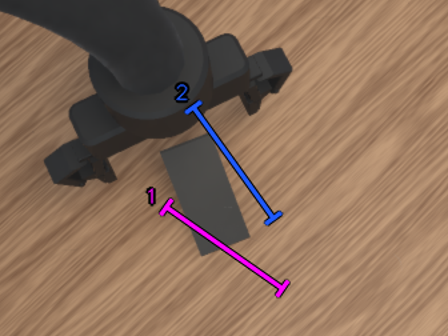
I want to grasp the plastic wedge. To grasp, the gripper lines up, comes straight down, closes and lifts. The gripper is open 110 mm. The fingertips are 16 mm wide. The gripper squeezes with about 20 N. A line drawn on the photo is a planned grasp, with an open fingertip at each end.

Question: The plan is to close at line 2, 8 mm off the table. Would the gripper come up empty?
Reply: Yes
